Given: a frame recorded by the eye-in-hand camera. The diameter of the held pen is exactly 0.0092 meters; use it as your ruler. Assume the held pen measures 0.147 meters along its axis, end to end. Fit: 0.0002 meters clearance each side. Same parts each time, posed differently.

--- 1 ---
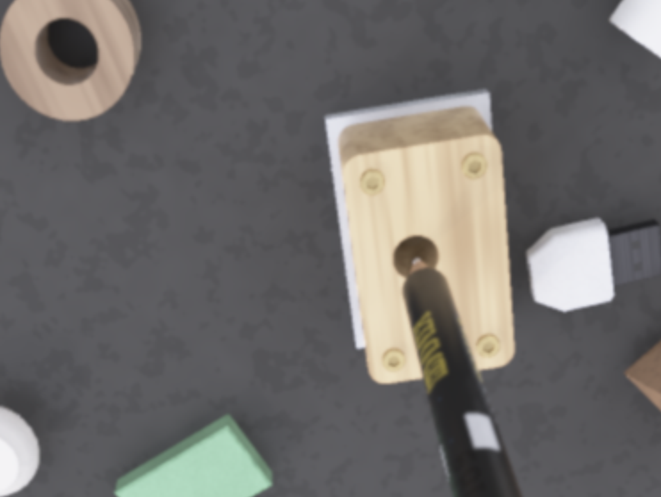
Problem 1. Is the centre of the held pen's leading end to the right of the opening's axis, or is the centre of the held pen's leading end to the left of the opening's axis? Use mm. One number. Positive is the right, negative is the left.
0.0
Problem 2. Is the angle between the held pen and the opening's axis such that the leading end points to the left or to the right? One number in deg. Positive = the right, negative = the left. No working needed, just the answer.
0.0
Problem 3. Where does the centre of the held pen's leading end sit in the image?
[416, 260]

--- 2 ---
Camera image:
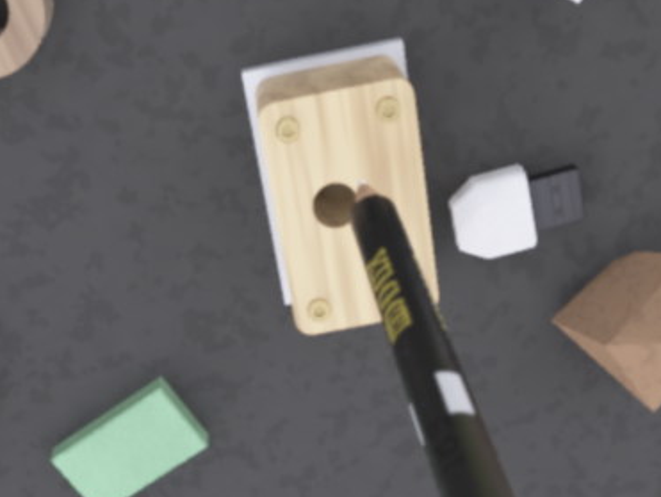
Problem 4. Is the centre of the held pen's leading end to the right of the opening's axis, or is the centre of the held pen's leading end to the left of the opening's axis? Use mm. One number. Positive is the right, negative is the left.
+6.2
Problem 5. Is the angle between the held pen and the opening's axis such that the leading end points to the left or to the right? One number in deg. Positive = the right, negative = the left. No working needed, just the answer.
-0.2
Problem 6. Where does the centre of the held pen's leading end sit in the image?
[360, 181]
